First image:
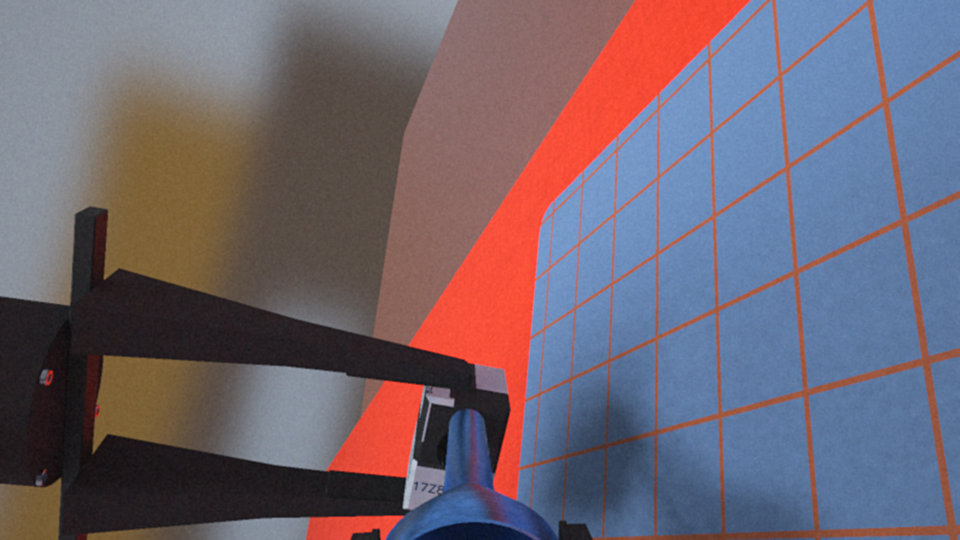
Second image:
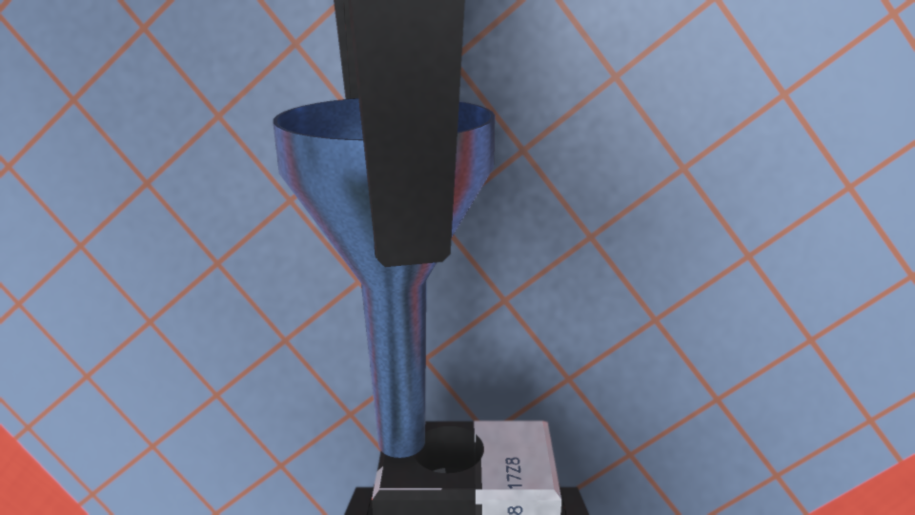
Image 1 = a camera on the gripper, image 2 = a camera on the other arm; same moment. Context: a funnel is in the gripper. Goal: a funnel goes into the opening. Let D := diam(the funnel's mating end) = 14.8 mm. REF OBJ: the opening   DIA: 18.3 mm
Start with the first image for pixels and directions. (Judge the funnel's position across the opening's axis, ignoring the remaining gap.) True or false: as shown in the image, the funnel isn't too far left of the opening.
True
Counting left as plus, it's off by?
-1.4 mm
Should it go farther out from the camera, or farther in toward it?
Farther out from the camera, 11.8 mm.
